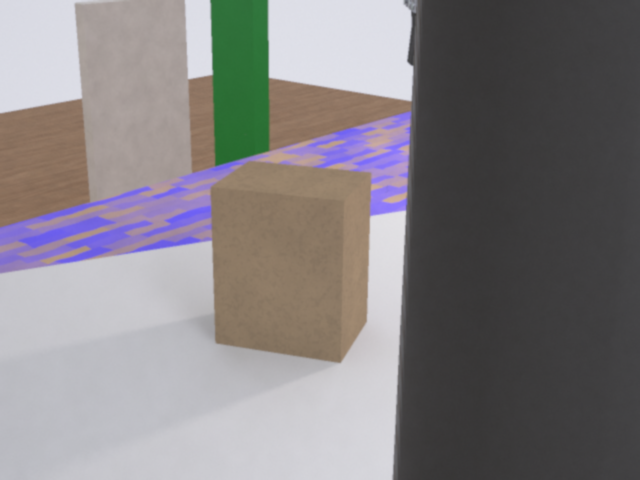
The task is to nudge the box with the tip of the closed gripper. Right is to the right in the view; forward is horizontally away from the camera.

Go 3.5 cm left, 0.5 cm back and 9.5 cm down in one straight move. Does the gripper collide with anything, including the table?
Yes
